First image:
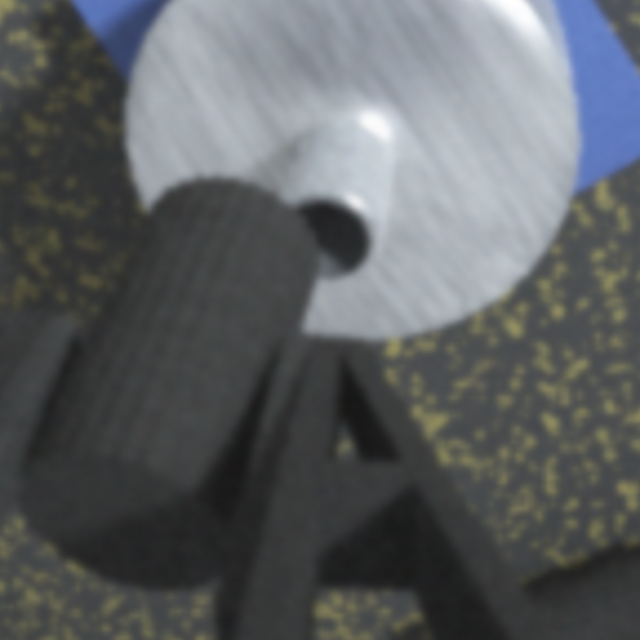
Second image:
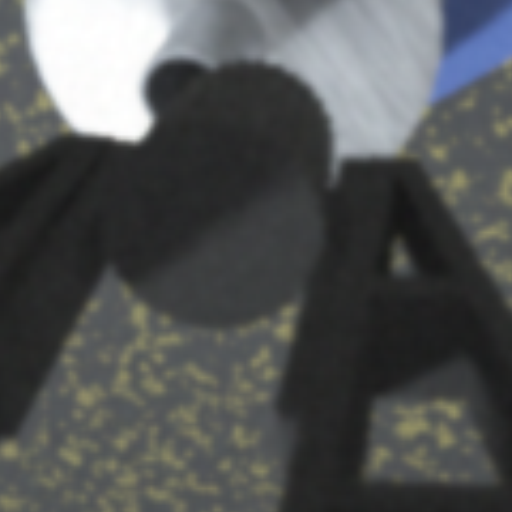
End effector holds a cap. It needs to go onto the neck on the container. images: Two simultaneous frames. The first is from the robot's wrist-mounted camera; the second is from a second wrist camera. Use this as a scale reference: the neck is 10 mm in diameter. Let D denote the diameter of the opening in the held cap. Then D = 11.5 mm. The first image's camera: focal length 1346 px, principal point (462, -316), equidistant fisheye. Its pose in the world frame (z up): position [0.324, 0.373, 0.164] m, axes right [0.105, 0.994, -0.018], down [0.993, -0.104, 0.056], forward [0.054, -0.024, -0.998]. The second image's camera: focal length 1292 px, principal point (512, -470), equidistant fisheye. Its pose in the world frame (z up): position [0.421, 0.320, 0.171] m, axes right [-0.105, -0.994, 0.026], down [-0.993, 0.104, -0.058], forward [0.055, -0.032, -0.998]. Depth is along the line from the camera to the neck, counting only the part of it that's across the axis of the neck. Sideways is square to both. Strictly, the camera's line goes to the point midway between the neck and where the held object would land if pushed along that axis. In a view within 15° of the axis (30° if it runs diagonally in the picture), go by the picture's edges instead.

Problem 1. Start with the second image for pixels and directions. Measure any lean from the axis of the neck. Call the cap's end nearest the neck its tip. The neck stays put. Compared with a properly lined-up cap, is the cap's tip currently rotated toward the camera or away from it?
The tip is rotated 13° away from the camera.
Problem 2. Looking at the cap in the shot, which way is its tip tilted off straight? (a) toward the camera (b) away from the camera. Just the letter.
b
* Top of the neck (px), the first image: (325, 240)
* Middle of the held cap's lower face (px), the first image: (232, 246)
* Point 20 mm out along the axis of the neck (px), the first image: (295, 355)
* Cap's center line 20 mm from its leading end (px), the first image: (168, 409)
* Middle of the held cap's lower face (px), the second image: (250, 140)
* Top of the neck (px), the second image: (184, 95)
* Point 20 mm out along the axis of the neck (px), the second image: (132, 181)
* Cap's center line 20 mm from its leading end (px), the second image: (227, 188)
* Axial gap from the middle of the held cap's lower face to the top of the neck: 5.6 mm
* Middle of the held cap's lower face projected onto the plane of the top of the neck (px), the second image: (260, 117)
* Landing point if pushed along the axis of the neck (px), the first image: (243, 219)
